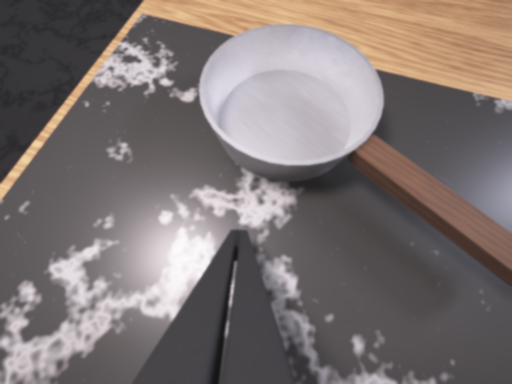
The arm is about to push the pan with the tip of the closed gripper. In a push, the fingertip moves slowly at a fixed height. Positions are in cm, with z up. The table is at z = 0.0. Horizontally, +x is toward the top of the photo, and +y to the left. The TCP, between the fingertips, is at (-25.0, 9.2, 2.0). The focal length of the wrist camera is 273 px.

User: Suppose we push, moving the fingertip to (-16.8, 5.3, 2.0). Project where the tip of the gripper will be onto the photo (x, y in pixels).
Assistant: (290, 136)

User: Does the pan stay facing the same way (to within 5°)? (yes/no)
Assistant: yes

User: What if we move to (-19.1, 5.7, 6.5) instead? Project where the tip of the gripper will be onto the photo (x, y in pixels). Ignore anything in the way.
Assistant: (295, 124)
